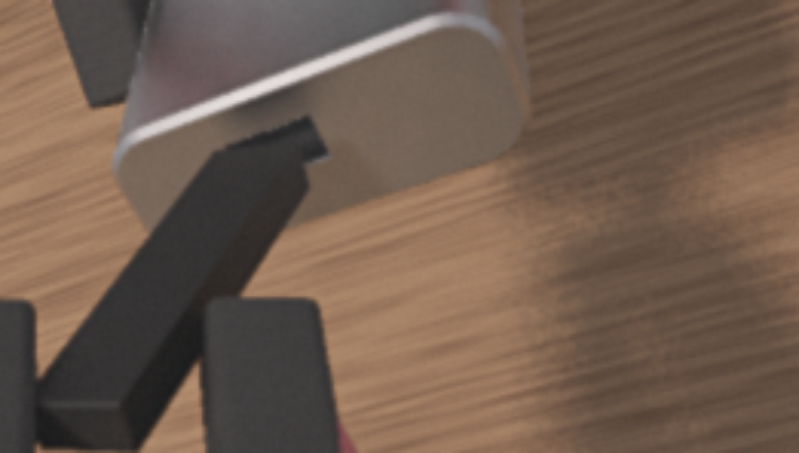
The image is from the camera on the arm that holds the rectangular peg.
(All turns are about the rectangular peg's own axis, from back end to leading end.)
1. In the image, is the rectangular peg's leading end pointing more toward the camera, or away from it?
Away

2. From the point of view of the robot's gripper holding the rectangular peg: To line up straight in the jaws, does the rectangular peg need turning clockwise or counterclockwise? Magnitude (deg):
Clockwise, 19 deg

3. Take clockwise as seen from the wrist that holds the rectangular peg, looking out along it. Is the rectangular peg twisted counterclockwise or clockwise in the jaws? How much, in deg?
Counterclockwise, 19 deg
